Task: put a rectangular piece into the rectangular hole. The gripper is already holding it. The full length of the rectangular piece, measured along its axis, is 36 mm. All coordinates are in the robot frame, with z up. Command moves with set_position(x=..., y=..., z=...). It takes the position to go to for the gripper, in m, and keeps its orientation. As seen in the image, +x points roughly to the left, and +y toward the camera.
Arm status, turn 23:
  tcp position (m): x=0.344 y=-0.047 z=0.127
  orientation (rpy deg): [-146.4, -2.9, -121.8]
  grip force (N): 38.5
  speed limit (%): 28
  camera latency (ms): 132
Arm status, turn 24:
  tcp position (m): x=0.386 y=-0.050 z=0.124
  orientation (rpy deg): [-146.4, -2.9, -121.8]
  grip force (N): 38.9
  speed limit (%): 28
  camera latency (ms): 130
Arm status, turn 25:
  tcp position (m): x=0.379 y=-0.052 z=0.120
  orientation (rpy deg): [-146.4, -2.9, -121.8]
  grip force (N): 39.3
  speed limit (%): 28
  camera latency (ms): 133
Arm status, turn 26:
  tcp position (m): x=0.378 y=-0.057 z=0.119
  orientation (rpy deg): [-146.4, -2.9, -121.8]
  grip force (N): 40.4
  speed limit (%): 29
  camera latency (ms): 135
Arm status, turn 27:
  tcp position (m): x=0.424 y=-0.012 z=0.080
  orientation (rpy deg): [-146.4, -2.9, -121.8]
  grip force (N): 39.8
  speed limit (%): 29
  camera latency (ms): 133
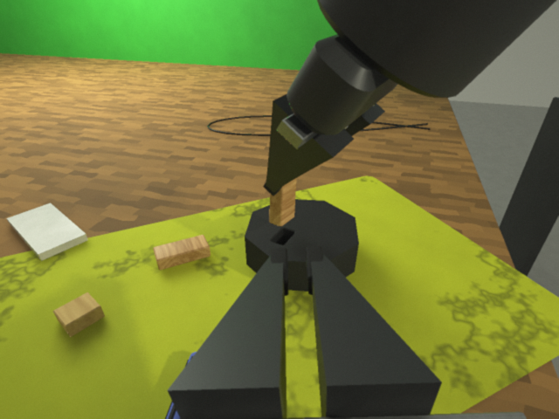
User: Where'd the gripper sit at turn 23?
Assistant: x=0.344 y=-0.047 z=0.127

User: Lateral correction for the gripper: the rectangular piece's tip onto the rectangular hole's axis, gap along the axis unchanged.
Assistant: set_position(x=0.423, y=-0.012, z=0.080)

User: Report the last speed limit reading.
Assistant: 29%

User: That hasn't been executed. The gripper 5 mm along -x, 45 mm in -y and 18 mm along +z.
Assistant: set_position(x=0.419, y=-0.057, z=0.098)
